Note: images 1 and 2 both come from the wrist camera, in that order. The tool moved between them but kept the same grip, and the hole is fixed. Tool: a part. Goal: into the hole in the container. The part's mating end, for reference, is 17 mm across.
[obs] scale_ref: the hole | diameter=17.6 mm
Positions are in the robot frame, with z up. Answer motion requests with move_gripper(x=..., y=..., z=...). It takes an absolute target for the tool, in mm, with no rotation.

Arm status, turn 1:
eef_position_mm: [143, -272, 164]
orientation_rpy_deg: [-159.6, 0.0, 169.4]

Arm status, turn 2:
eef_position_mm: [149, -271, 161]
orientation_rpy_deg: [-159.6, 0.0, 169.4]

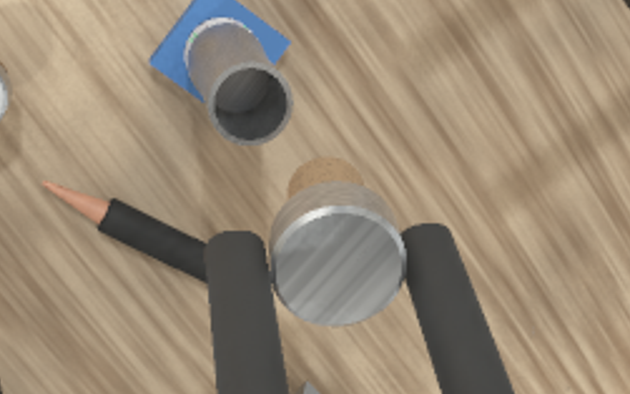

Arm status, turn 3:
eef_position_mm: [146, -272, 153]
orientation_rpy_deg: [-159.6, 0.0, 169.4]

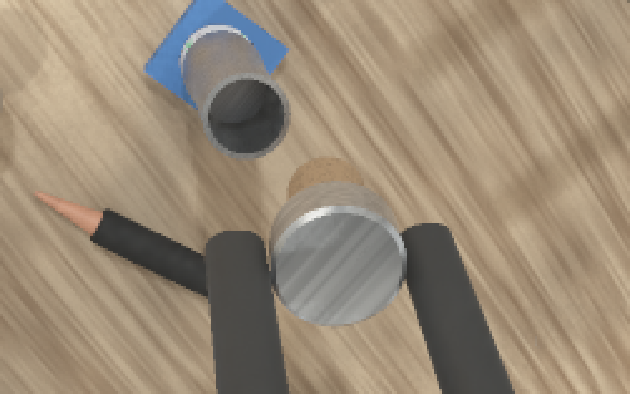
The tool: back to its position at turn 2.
move_gripper(x=149, y=-271, z=161)
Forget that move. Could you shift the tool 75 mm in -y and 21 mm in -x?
move_gripper(x=125, y=-347, z=153)
